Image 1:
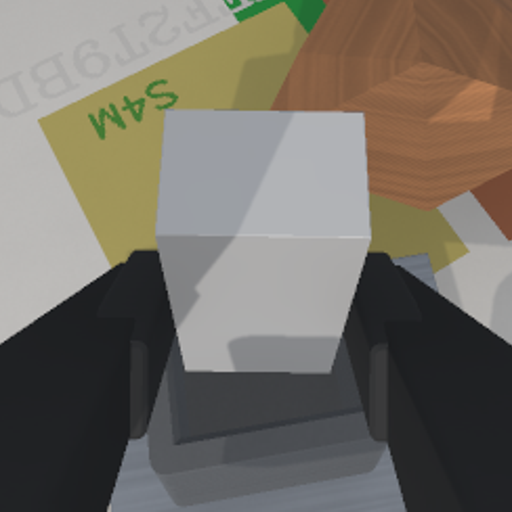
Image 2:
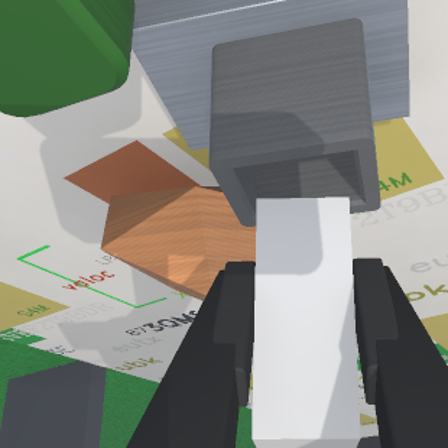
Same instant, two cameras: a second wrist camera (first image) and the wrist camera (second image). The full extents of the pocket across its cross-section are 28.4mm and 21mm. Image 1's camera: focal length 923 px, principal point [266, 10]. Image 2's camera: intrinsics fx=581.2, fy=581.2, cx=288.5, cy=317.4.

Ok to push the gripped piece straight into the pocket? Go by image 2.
No. Roll the gripped piece 9.9° anticlockwise, as seen from its back end. Then push it straight in.
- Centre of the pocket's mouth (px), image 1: [261, 350]
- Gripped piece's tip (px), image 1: [258, 324]
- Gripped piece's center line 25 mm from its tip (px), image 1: [260, 270]
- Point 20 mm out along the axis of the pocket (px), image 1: [260, 311]
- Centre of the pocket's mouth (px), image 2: [300, 187]
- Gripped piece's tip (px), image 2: [303, 214]
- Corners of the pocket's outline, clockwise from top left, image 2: [232, 171], [353, 153], [361, 202], [255, 216]
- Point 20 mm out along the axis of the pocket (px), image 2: [302, 260]
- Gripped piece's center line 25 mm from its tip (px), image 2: [304, 307]
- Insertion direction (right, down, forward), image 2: [-0.02, -0.93, 0.36]
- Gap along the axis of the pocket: 0.61 cm
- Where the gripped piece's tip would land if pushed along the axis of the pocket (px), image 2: [302, 192]
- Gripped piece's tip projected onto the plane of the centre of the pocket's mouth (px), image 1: [258, 335]
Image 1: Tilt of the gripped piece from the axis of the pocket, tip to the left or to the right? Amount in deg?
1.2° left
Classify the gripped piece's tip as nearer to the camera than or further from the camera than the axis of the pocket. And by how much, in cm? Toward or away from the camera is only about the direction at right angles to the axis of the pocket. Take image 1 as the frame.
0.24 cm further
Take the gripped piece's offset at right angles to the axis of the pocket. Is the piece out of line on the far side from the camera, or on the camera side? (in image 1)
On the far side from the camera, 2.4 mm.
